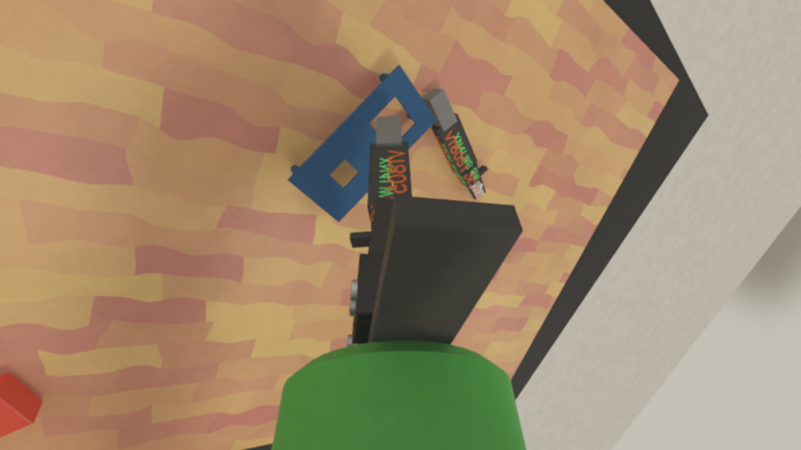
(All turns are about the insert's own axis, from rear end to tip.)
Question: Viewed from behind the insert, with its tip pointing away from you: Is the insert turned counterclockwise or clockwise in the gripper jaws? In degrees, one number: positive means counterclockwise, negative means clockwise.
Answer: 13
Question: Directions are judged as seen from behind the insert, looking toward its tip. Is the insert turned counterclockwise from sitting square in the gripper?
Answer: Yes
